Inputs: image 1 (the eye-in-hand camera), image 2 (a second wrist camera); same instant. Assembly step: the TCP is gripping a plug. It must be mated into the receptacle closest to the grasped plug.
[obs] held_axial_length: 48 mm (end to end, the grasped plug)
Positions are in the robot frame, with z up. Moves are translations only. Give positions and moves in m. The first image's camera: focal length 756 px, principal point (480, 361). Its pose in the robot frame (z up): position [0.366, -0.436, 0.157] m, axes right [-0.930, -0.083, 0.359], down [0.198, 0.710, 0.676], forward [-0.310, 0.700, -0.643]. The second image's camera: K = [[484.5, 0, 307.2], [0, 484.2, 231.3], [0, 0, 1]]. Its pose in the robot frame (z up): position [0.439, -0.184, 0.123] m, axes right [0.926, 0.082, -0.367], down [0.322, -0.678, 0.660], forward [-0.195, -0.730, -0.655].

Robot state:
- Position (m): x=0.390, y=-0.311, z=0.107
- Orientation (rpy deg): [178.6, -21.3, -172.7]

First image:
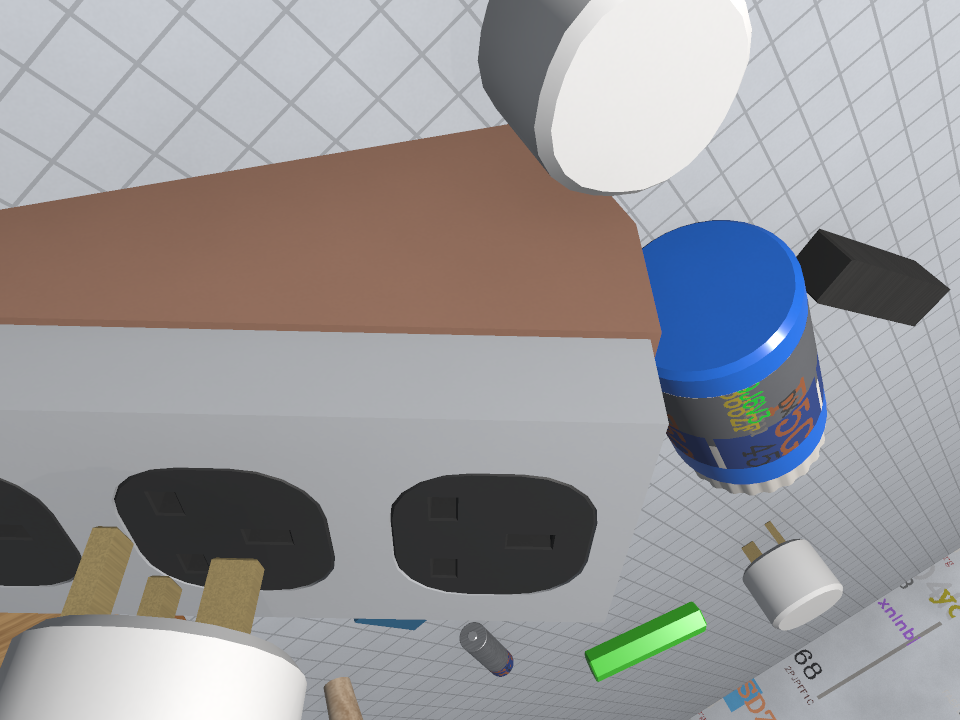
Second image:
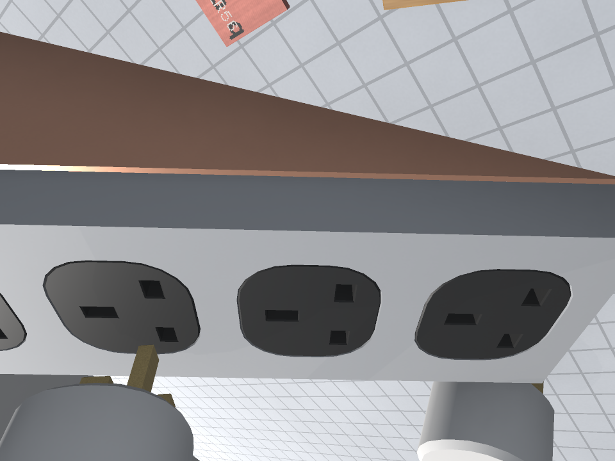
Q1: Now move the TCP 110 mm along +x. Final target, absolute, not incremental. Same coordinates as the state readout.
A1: x=0.500, y=-0.311, z=0.107
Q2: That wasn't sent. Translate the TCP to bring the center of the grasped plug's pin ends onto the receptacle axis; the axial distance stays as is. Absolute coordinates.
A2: x=0.389, y=-0.297, z=0.107
